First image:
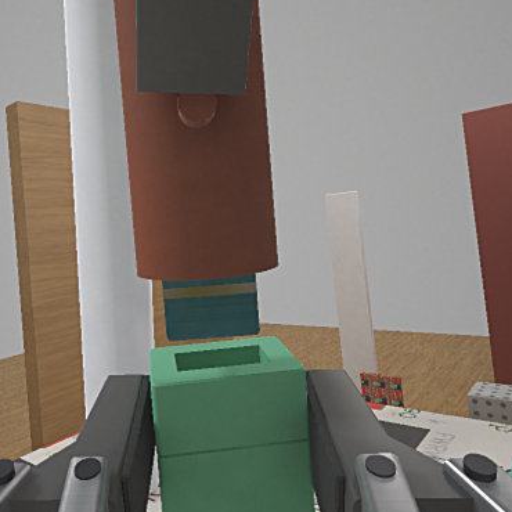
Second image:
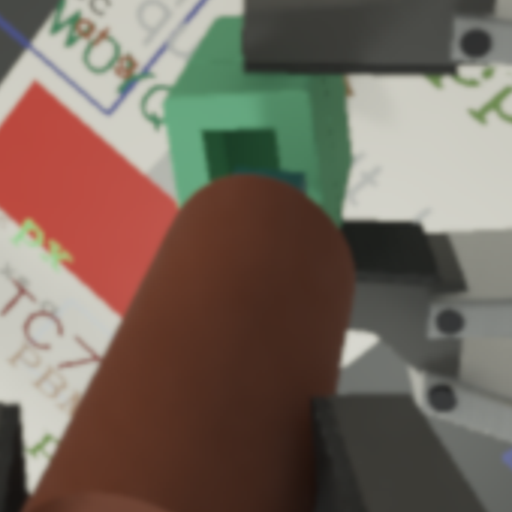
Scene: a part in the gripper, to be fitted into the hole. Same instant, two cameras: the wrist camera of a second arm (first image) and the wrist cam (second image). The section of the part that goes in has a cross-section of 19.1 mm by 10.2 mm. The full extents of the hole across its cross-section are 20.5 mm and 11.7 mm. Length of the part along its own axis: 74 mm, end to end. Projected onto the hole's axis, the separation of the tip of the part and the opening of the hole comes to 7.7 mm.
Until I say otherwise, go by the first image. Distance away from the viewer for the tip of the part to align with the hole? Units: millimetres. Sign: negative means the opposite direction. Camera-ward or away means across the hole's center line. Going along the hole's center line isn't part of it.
5.4

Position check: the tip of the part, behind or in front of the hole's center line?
In front

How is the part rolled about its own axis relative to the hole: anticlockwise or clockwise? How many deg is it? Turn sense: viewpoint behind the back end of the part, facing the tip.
Clockwise, 5°

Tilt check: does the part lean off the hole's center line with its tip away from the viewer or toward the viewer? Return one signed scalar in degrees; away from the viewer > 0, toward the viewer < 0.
-1

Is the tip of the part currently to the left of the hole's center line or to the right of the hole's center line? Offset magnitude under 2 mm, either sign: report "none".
none

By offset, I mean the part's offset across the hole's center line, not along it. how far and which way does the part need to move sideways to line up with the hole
1.4 mm right

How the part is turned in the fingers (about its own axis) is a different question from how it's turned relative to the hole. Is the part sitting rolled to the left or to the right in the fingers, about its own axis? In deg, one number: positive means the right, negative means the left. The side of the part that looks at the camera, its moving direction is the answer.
1
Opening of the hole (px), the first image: x=220, y=357
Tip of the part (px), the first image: x=212, y=331
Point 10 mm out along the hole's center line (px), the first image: x=217, y=313
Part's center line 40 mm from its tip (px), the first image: x=197, y=145
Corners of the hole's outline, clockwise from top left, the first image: x=173, y=353, x=258, y=344, x=271, y=361, x=177, y=371
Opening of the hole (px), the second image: x=246, y=187
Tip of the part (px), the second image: x=273, y=223
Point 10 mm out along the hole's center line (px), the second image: x=234, y=218
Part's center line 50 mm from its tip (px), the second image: x=196, y=448
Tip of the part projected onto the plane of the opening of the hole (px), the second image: x=281, y=199
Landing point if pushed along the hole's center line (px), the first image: x=215, y=366
